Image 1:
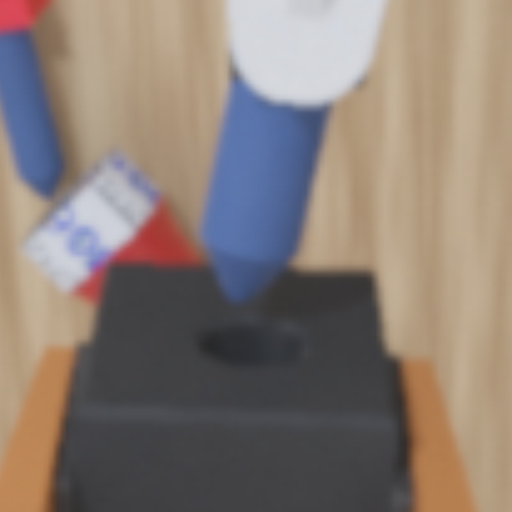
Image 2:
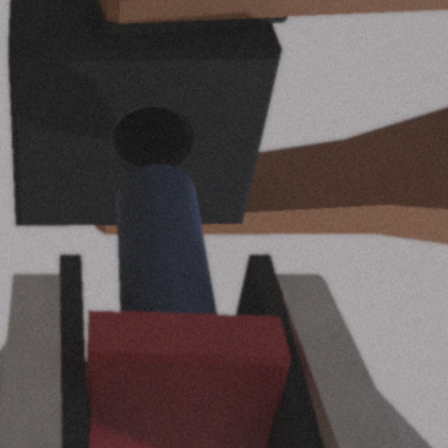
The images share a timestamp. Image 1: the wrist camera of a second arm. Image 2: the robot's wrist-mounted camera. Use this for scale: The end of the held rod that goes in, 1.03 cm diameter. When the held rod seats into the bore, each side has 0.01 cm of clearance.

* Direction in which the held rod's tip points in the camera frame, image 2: [0.05, -0.58, 0.81]
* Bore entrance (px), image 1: [253, 339]
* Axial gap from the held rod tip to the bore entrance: 4.8 mm
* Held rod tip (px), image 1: [237, 297]
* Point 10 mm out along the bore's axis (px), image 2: [158, 189]
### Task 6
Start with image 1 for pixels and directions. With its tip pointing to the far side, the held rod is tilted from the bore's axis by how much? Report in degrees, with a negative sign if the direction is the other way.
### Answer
-4
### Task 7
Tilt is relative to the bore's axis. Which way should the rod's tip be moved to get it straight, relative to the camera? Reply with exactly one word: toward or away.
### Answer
away
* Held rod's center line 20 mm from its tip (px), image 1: [277, 108]
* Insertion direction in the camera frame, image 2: [-0.02, -0.71, 0.70]
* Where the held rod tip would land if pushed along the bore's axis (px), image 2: [149, 151]
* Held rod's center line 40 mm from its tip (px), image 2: [175, 390]
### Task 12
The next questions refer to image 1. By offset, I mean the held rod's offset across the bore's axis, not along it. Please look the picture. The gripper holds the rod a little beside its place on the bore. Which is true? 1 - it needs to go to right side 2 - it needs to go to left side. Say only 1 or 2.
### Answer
1
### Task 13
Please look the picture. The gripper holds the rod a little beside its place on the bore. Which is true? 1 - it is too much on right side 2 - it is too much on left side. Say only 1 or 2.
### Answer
2
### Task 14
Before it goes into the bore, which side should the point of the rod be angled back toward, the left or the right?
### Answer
It should be angled back toward the right.
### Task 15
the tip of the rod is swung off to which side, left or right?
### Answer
left
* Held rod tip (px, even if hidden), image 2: [153, 173]
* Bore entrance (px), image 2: [150, 141]
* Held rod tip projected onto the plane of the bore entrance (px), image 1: [236, 339]
